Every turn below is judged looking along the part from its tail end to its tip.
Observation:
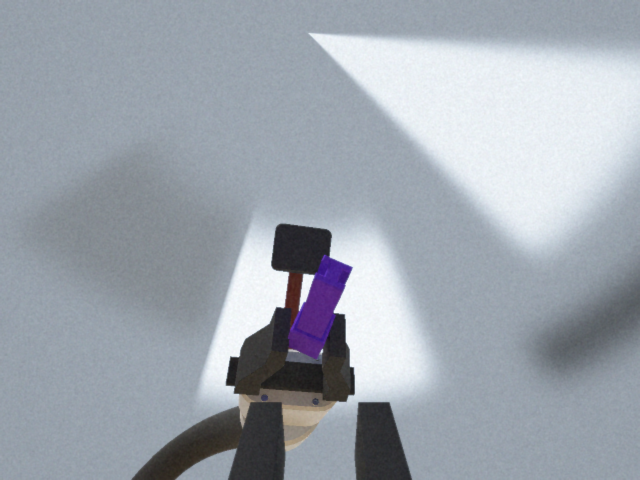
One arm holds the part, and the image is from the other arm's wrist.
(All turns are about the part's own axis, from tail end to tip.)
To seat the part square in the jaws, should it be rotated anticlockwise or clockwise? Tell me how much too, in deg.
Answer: Clockwise, 19 deg
